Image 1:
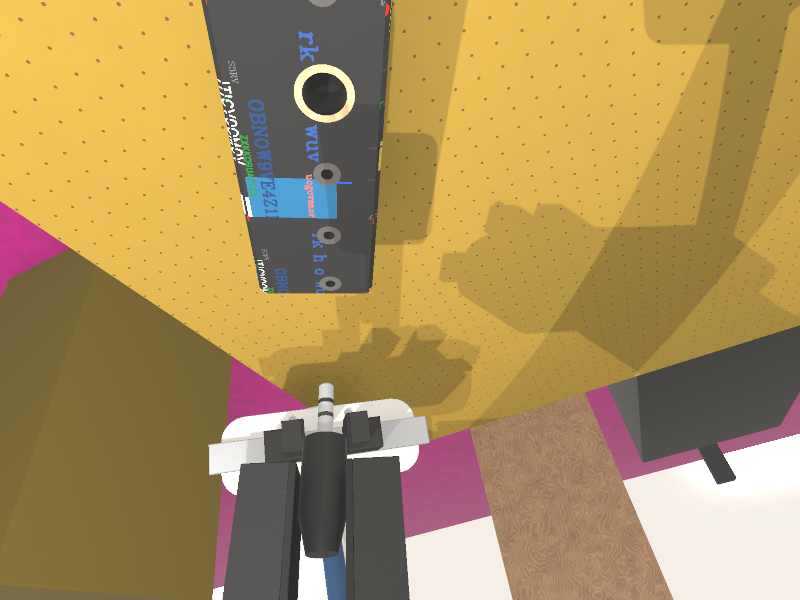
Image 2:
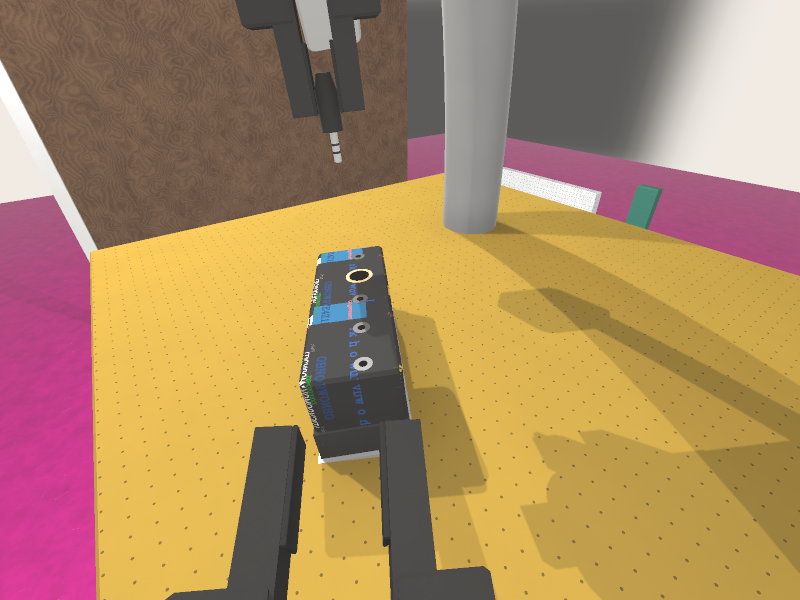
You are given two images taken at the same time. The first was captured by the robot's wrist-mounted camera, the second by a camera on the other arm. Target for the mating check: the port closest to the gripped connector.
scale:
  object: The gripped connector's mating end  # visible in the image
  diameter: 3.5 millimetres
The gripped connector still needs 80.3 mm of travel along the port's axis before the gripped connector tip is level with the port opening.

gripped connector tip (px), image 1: (326, 385)
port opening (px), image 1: (327, 174)
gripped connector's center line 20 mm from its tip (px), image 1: (324, 467)
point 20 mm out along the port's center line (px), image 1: (325, 213)
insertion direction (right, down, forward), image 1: [-0.07, -0.77, 0.63]
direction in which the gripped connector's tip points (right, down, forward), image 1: [-0.07, -0.77, 0.63]
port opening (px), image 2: (360, 298)
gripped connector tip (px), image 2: (338, 162)
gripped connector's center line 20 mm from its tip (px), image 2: (330, 116)
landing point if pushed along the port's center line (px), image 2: (362, 300)
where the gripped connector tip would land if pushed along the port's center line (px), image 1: (331, 179)
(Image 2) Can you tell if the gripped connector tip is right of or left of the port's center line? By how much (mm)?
1.4 mm right
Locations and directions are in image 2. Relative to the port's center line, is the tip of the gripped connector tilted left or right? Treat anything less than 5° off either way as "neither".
neither
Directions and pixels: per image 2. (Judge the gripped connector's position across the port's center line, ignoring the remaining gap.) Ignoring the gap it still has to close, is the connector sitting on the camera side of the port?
Yes
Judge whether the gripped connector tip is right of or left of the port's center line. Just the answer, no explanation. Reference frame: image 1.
right
